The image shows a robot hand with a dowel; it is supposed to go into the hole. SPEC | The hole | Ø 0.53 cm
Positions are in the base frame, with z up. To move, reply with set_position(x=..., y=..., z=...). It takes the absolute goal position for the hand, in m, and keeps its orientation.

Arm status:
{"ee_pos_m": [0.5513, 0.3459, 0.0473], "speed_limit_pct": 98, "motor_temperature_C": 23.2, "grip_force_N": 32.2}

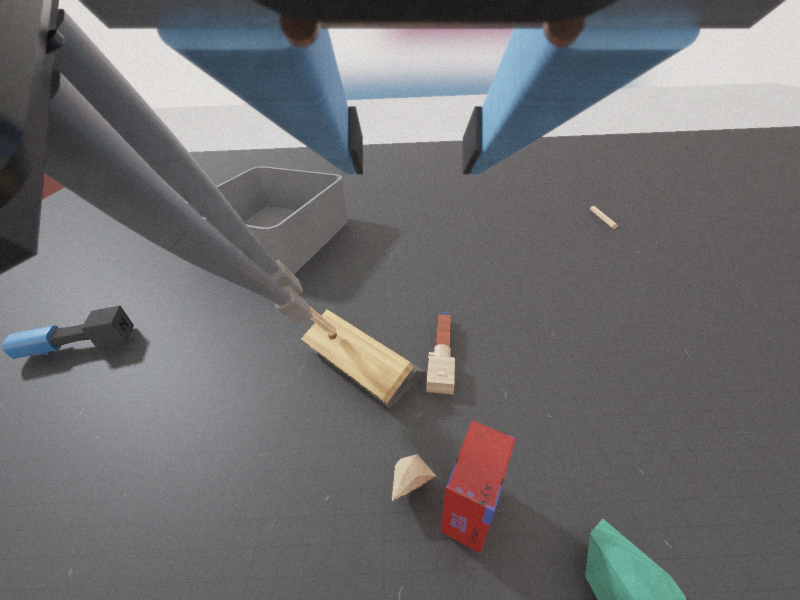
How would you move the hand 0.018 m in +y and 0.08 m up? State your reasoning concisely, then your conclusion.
Now at [0.5513, 0.3459, 0.0473]
Move by [0.0000, 0.0180, 0.0800]
x: 0.5513 + 0.0000 = 0.5513
y: 0.3459 + 0.0180 = 0.3639
z: 0.0473 + 0.0800 = 0.1273
So: set_position(x=0.5513, y=0.3639, z=0.1273)
